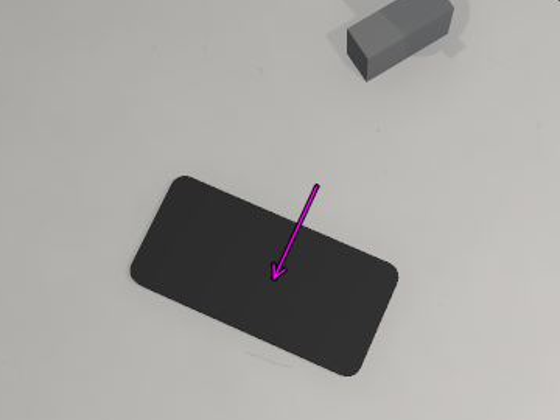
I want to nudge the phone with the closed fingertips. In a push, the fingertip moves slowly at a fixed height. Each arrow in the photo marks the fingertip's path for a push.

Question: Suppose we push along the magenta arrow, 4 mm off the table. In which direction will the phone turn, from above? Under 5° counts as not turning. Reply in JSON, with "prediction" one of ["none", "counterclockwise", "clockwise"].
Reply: {"prediction": "clockwise"}
